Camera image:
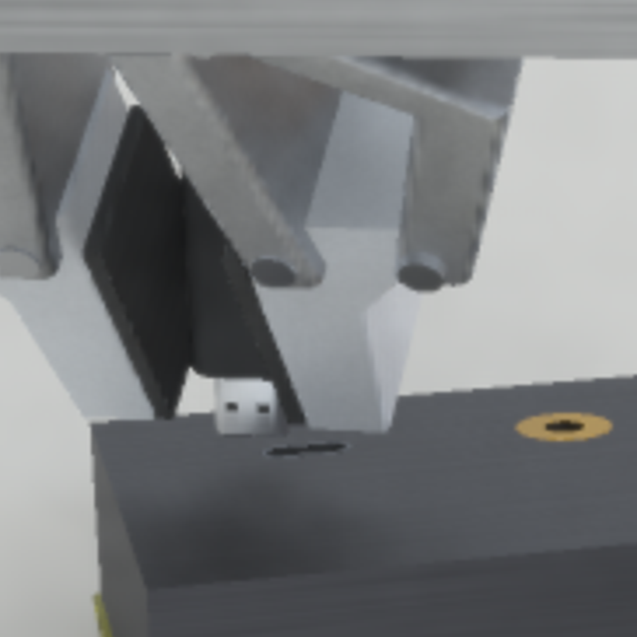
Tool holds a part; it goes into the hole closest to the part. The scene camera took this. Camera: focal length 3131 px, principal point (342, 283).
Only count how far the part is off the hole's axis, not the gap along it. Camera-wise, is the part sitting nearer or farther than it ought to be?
nearer
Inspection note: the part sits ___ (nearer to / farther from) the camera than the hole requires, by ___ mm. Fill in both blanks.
Nearer to, 3.3 mm
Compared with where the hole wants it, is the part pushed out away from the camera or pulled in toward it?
Pulled in
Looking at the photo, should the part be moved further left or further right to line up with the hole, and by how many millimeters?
Further right, 5.8 mm
